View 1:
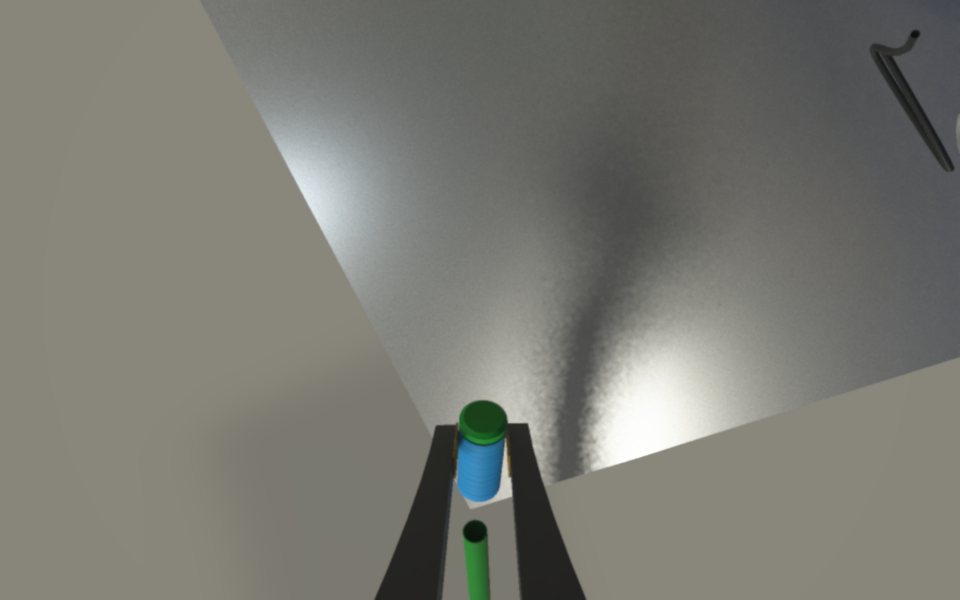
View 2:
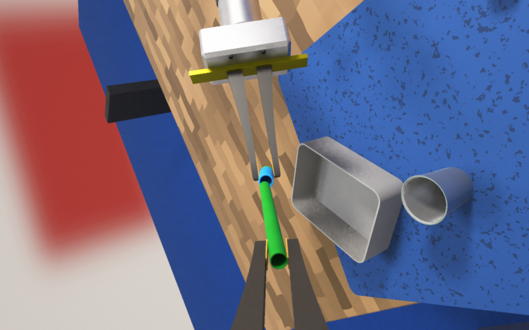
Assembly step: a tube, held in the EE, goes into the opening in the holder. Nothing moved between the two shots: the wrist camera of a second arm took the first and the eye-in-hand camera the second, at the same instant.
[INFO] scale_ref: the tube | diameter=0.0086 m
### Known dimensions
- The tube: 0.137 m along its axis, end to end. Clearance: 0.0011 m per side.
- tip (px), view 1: [475, 531]
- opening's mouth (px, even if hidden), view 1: [478, 483]
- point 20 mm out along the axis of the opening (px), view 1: [476, 514]
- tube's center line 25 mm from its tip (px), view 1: [477, 563]
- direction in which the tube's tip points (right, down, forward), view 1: [-0.03, -0.71, -0.71]
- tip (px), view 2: [264, 186]
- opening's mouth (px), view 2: [266, 181]
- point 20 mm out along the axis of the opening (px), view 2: [265, 187]
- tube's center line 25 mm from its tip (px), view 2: [266, 194]
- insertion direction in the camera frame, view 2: [0.02, -0.20, 0.98]
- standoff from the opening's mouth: 27 mm
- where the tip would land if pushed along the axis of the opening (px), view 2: [265, 178]
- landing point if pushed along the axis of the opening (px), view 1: [478, 490]
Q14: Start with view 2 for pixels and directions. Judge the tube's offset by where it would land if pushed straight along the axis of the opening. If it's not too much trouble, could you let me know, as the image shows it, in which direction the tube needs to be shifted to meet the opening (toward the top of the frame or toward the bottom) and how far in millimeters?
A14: Toward the bottom of the frame, 3 mm
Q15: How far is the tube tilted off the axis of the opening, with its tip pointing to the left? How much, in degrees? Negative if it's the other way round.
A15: 4.0
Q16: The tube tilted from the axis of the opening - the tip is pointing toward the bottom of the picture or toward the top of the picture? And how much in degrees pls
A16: 0.1° down
